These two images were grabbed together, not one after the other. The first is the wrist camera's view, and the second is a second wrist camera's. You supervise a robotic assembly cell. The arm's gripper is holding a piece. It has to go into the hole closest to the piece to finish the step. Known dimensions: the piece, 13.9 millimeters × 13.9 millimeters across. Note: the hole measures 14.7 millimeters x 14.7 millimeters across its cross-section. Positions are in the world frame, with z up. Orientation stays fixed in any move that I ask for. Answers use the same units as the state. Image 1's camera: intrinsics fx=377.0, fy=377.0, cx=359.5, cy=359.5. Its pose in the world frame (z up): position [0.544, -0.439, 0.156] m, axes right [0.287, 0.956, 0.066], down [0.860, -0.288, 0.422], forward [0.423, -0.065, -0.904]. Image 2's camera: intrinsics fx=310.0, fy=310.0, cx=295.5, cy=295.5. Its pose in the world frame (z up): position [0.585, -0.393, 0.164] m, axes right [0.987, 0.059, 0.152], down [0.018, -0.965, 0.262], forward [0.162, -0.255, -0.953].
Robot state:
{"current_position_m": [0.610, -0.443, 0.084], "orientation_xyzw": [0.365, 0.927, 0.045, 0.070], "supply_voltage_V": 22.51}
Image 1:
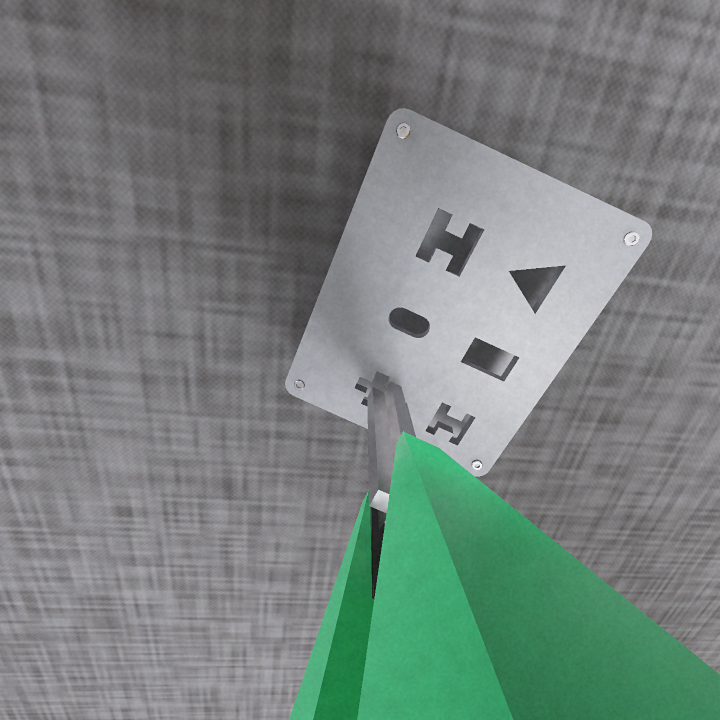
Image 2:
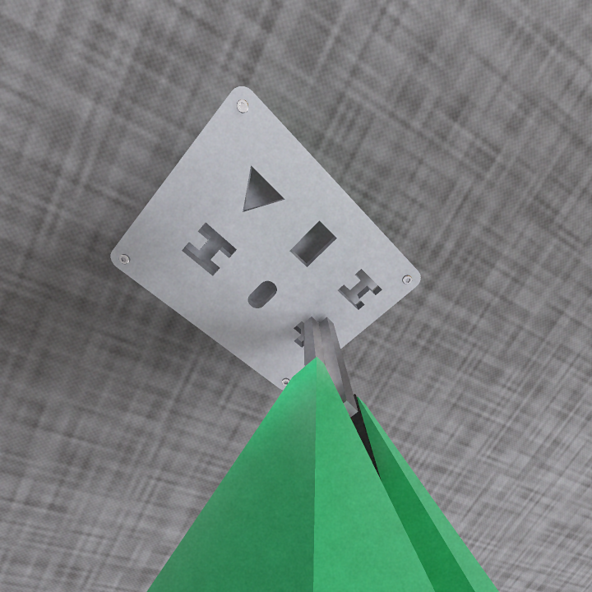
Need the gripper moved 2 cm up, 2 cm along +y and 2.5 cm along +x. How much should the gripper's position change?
[0.025, 0.020, 0.020]

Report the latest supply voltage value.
22.51 V

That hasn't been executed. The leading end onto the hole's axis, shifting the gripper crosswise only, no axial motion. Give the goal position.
[0.606, -0.447, 0.083]
